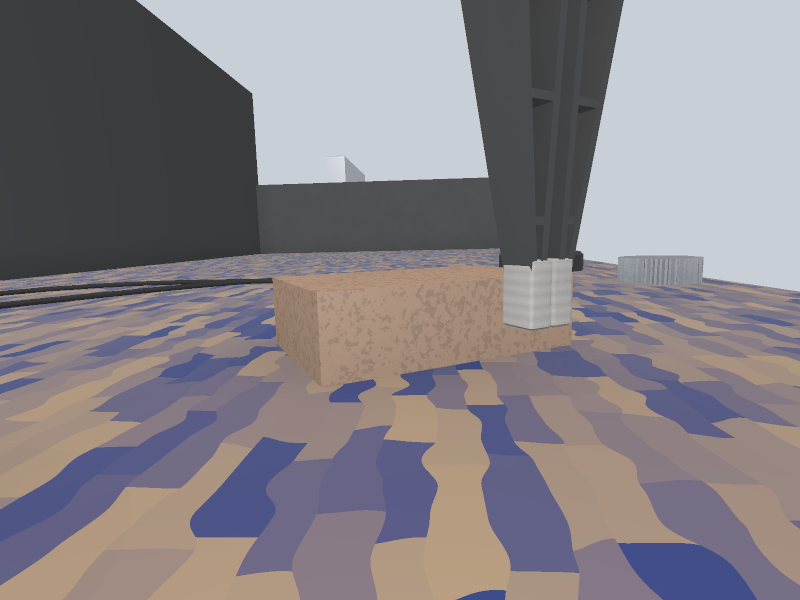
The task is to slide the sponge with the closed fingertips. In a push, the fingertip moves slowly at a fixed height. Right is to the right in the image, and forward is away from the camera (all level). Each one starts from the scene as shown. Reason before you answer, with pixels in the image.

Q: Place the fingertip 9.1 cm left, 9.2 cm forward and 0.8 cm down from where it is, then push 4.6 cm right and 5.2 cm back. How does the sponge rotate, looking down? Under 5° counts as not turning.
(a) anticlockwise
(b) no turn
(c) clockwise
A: Center of mass: (417, 310)
Path: (279, 308) to (371, 329)
Looking along the push, its line passes 2.0 cm right of the center of mass.
Pushing on the right turns it counterclockwise.
Answer: a

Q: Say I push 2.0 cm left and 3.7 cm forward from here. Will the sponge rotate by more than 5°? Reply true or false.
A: Center of mass: (417, 310)
Path: (536, 324) to (443, 304)
Looking along the push, its line passes 0.1 cm right of the center of mass.
That leaves almost no lever to turn it.
Answer: false

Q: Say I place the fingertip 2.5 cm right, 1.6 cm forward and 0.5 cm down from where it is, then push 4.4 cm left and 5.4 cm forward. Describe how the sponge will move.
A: Center of mass: (417, 310)
Path: (604, 329) to (438, 305)
Looking along the push, its line passes 1.9 cm right of the center of mass.
Pushing on the right turns it counterclockwise.
Answer: It slides, and turns counterclockwise by about 35° (seen from above).
